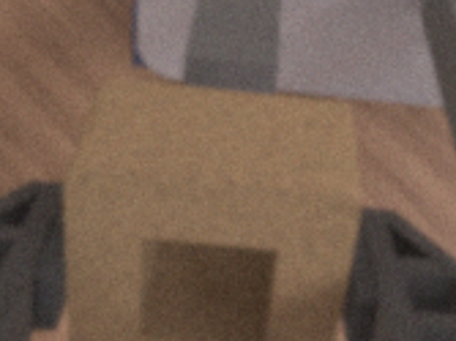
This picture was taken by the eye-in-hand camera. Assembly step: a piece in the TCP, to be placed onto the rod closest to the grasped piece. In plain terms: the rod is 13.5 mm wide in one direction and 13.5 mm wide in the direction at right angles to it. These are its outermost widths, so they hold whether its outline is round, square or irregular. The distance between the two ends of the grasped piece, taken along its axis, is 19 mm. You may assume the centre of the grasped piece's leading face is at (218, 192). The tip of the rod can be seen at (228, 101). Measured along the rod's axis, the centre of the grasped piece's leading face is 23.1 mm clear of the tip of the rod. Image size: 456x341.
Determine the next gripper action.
It's lined up and straight, so slide it straight on.
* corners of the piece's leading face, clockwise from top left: (98, 75), (354, 102), (320, 292), (98, 272)
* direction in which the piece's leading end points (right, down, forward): [0.00, -0.56, 0.83]
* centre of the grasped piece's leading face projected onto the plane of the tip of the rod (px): (230, 101)
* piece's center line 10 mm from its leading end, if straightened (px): (212, 242)
